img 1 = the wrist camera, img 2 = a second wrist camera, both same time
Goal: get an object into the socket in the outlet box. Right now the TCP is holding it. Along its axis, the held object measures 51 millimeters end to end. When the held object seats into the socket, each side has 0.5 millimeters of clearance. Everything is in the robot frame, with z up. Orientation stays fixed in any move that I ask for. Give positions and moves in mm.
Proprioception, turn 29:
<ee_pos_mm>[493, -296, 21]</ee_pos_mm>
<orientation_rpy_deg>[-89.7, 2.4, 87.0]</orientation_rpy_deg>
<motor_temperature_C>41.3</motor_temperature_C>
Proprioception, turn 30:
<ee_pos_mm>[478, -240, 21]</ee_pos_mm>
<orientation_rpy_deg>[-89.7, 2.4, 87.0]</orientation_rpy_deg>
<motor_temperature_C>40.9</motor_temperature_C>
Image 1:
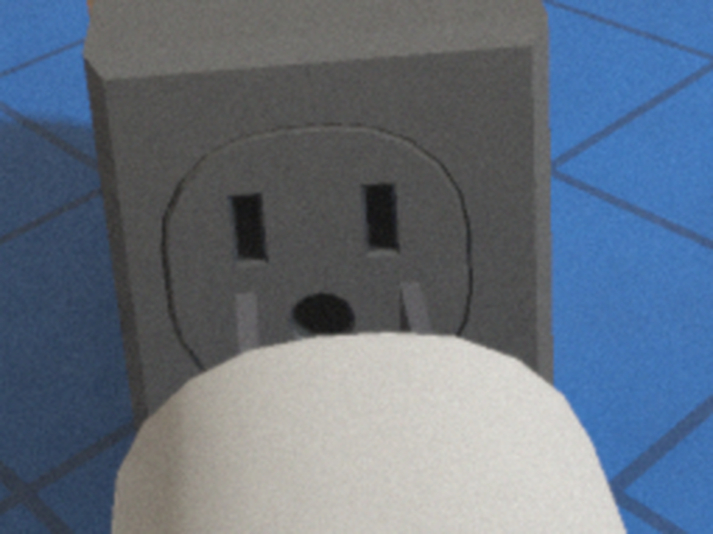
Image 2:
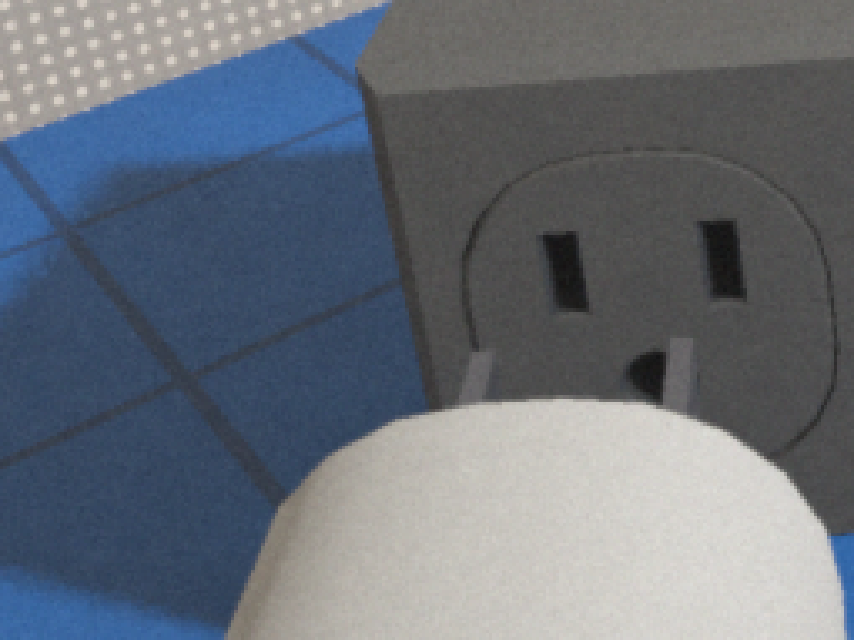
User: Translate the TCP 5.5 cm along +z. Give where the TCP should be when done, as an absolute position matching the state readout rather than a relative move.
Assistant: [478, -240, 76]
